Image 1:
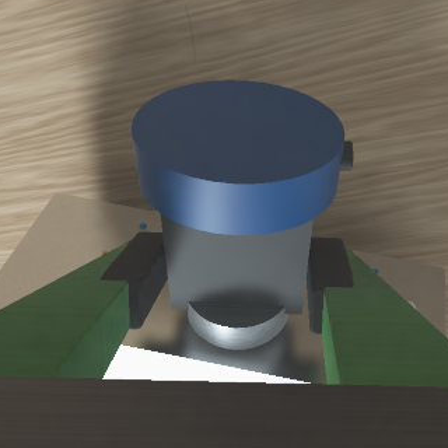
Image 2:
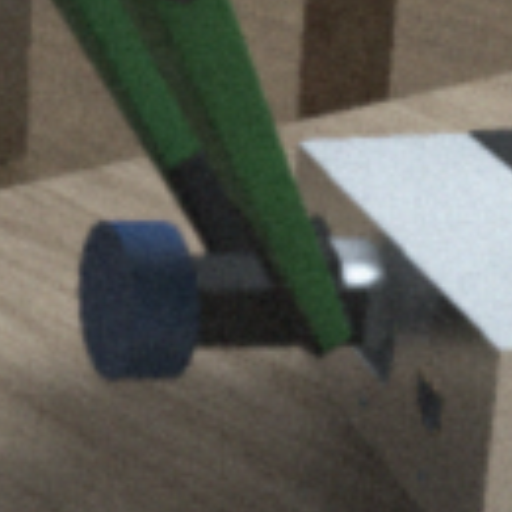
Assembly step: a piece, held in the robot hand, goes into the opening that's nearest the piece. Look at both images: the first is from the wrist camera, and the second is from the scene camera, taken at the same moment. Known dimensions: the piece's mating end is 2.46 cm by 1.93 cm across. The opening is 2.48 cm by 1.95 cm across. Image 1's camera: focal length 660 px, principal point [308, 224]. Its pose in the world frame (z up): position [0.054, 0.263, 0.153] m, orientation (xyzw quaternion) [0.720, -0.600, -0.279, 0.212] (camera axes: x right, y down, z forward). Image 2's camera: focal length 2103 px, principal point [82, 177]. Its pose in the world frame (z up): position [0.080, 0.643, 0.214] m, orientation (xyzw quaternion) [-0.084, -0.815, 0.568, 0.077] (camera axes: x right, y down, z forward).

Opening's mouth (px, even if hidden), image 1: [245, 290]
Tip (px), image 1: [238, 308]
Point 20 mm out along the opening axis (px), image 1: [251, 232]
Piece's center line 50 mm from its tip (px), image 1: [239, 147]
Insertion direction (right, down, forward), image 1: [-0.13, 0.74, 0.66]
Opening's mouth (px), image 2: [370, 333]
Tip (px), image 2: [366, 299]
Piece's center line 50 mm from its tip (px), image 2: [127, 300]
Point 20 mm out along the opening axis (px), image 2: [275, 339]
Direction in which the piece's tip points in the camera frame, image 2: [0.96, 0.01, 0.28]
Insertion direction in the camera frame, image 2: [0.97, -0.05, 0.22]
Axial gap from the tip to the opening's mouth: 1.6 mm
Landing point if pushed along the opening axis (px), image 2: [373, 299]
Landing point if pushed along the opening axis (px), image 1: [238, 313]
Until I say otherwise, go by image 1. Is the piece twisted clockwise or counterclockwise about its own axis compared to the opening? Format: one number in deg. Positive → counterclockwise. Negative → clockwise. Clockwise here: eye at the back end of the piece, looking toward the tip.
+9
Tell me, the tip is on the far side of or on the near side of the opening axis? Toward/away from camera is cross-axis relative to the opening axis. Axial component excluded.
Near side
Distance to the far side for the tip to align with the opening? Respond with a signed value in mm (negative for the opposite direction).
+7.4
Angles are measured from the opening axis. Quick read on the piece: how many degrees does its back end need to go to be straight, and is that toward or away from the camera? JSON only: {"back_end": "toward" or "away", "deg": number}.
{"back_end": "away", "deg": 4}
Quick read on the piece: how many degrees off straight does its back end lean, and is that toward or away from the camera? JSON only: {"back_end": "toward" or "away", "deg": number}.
{"back_end": "toward", "deg": 4}
